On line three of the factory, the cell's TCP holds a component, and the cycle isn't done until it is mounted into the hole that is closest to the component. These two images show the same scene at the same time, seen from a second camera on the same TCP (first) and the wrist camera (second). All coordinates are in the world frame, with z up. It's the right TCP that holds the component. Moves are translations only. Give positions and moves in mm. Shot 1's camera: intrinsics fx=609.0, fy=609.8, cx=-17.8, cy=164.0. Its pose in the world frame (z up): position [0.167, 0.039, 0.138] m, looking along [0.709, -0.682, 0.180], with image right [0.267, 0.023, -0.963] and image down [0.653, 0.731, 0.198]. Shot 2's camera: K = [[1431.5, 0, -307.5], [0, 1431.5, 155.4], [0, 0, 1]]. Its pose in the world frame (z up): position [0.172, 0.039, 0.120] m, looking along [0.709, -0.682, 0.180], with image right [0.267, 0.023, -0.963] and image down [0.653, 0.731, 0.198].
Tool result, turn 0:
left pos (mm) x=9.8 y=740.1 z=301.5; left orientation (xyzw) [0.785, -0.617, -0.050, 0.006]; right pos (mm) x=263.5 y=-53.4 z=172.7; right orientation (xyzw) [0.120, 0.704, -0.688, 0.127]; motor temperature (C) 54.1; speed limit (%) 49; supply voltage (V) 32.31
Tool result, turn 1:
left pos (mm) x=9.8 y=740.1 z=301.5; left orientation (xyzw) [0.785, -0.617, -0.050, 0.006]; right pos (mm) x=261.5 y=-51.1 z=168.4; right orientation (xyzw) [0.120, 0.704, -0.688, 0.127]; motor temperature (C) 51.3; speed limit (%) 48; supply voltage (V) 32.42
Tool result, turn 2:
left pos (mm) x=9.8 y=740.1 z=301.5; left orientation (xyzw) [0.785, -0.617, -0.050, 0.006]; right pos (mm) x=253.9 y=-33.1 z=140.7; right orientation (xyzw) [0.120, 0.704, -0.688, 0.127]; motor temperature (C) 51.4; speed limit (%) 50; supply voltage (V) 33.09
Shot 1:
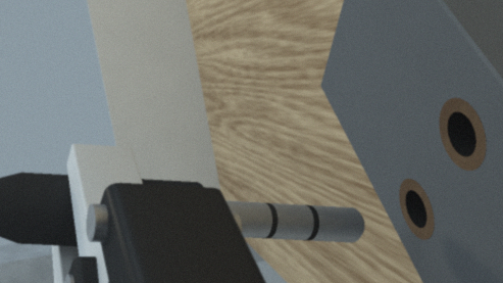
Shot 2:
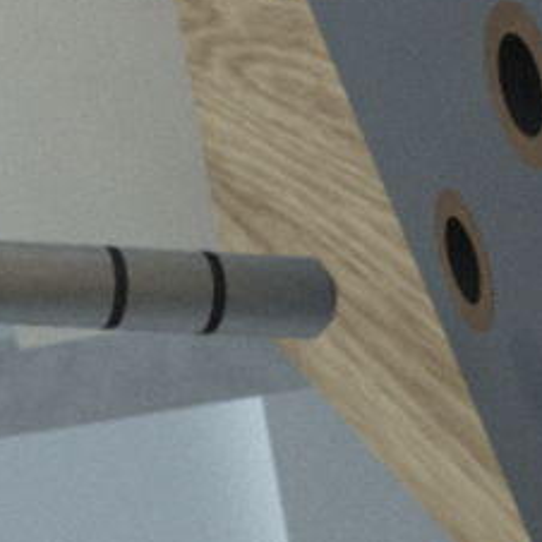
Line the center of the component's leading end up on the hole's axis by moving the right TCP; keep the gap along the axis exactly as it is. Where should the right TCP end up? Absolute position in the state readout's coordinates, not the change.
x=255.1 y=-35.2 z=140.7
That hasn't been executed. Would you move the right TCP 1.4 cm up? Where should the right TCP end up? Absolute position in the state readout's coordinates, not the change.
x=253.9 y=-33.1 z=154.7
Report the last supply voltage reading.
33.09 V
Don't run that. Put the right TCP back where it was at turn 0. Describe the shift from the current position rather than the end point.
x=9.6 y=-20.3 z=32.0
